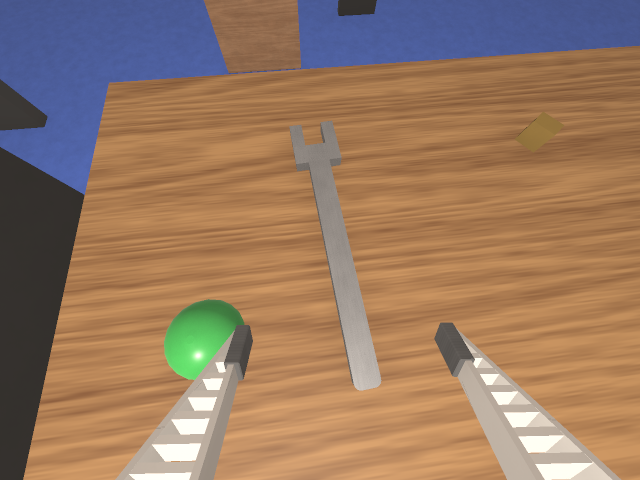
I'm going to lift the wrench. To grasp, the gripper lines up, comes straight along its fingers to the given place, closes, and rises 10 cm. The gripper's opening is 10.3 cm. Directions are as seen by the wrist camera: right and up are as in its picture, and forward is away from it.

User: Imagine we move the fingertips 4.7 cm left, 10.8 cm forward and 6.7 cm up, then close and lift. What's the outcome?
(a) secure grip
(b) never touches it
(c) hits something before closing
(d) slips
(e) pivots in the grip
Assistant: c

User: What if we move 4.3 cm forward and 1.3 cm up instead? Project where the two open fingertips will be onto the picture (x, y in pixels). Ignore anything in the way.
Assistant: (268, 292) and (408, 291)

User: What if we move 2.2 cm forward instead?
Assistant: (261, 320) and (420, 318)

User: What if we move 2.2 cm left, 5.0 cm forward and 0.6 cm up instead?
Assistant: (240, 300) and (376, 299)

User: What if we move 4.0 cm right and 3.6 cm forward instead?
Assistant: (323, 313) and (469, 311)

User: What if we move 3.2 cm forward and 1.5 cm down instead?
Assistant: (264, 337) and (414, 335)

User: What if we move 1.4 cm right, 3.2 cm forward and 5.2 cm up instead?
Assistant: (285, 239) and (435, 238)
